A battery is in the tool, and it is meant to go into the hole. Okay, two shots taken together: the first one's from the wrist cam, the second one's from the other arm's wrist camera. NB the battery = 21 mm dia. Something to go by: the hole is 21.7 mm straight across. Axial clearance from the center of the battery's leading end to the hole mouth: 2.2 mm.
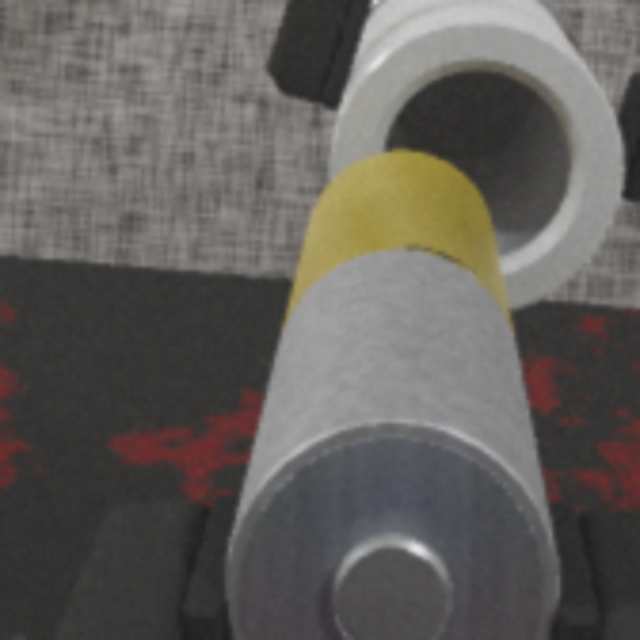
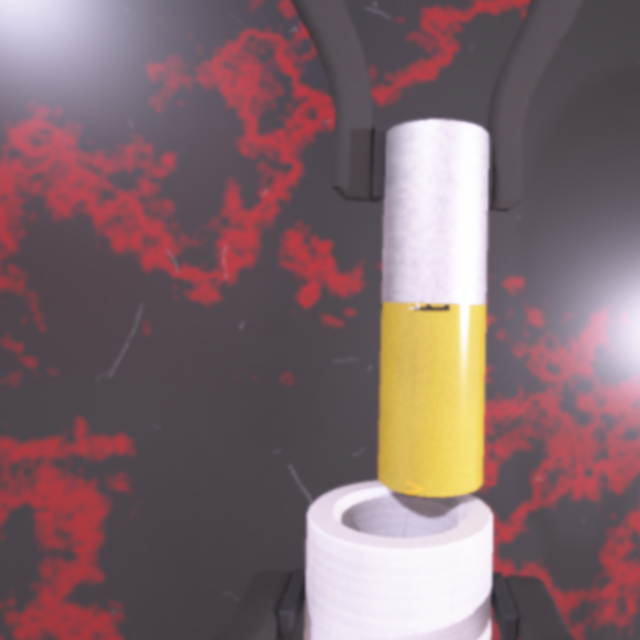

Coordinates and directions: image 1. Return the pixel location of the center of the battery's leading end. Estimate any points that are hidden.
(400, 244)
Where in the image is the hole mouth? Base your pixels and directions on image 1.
(477, 168)
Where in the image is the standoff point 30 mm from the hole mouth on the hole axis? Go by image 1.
(492, 251)
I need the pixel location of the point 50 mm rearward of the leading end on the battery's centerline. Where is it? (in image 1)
(395, 445)
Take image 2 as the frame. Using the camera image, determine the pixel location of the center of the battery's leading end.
(430, 480)
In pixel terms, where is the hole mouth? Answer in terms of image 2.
(400, 509)
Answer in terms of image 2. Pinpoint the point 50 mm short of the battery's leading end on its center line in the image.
(435, 233)
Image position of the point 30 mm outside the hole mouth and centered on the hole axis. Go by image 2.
(403, 345)
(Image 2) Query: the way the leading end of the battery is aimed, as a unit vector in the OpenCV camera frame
[-0.02, 1.00, -0.02]
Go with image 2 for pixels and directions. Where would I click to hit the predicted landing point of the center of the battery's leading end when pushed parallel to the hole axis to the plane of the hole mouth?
(429, 490)
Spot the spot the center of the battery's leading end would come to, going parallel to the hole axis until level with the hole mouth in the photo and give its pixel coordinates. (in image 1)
(400, 238)
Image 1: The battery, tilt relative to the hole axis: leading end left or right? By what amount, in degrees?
0.0 degrees
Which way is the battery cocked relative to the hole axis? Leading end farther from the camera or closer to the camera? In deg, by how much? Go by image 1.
0.0 degrees
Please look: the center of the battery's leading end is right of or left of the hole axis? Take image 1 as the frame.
Left
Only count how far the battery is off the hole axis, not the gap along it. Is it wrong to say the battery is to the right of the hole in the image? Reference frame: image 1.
Yes
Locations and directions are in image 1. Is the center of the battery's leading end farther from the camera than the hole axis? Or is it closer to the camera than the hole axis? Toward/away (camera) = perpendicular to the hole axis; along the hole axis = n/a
Farther
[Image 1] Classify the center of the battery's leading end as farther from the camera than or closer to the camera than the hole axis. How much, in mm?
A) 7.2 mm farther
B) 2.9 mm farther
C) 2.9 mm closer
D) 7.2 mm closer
A
